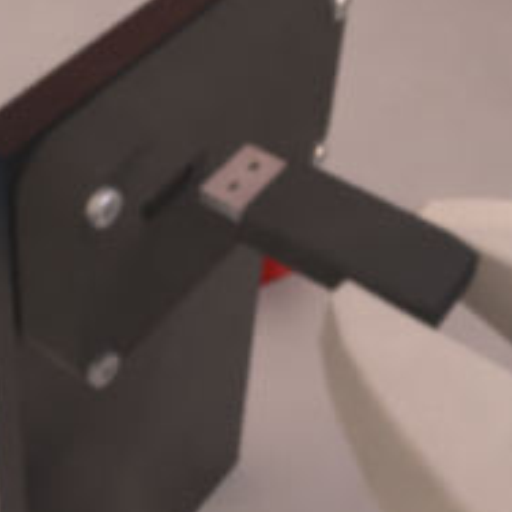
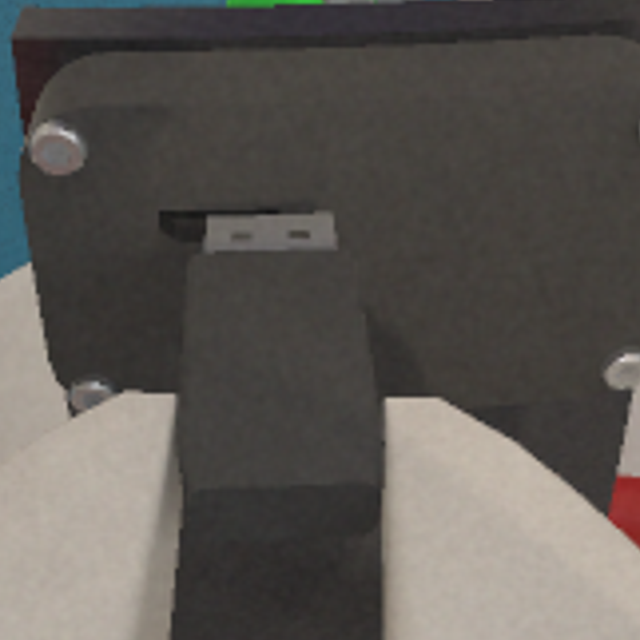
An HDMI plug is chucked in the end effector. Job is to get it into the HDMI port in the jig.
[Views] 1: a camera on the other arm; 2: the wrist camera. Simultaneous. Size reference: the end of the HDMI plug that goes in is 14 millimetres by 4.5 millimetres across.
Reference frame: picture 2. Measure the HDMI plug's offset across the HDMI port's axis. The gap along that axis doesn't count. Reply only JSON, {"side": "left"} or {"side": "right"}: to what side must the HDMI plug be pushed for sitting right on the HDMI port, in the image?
{"side": "left"}

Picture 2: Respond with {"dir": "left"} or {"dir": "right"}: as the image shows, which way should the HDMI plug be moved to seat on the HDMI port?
{"dir": "left"}

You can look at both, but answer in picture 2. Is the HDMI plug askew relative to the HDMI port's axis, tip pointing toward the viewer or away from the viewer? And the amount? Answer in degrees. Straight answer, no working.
away, 2°

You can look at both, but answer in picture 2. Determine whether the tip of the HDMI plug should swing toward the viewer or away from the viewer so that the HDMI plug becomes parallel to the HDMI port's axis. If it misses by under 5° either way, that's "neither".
neither

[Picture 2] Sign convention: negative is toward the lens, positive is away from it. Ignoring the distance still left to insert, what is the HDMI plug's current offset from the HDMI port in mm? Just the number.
-5

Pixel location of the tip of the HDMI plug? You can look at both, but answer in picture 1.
[222, 175]

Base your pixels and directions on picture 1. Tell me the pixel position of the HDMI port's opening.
[167, 194]

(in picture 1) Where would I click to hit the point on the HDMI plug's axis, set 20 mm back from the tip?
[324, 227]

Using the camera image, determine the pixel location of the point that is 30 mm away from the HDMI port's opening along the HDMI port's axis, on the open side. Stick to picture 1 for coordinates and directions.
[317, 280]

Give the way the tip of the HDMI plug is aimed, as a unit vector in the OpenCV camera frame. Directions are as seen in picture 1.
[-0.79, -0.36, 0.50]

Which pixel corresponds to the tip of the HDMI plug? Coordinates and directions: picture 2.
[270, 230]

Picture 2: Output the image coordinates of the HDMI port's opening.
[220, 226]

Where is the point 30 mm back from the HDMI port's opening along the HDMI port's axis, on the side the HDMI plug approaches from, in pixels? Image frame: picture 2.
[215, 401]

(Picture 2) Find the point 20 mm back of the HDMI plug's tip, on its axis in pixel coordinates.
[275, 343]

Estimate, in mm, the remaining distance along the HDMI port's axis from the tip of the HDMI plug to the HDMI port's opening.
7 mm

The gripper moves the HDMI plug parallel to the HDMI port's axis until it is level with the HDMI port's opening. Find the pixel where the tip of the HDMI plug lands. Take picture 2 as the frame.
[269, 195]

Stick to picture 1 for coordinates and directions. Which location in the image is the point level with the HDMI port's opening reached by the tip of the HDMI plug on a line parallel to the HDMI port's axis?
[189, 157]

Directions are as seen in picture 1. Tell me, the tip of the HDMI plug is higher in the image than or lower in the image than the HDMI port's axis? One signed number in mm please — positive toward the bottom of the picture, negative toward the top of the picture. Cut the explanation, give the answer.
-7

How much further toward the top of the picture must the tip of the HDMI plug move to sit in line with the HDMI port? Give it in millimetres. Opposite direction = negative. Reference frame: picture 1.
-7
